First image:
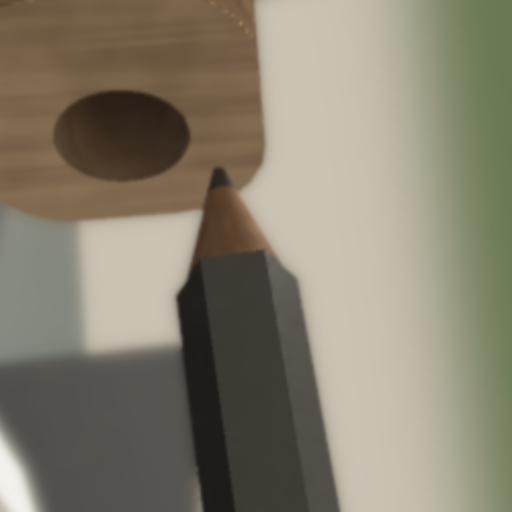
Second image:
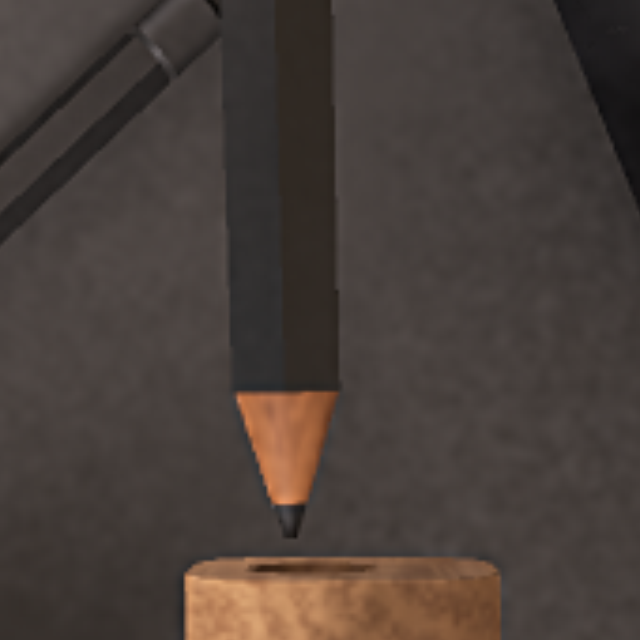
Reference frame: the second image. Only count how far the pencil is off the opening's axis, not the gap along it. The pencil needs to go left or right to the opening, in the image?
Right

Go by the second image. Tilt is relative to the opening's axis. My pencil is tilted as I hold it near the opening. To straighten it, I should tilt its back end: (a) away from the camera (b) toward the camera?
a

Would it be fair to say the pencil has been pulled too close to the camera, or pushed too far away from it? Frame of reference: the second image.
pulled

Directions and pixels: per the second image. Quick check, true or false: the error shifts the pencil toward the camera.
True
